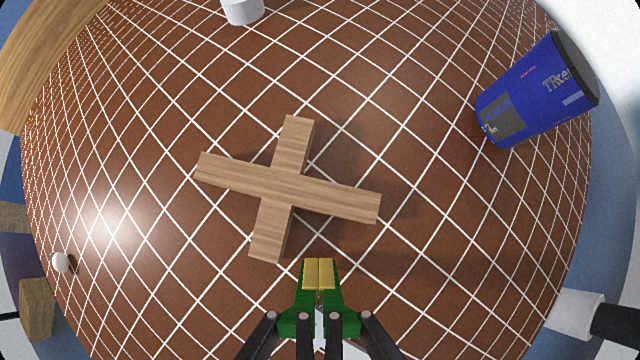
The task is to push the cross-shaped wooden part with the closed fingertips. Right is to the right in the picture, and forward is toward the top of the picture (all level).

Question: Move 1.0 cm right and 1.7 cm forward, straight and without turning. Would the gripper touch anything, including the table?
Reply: No.
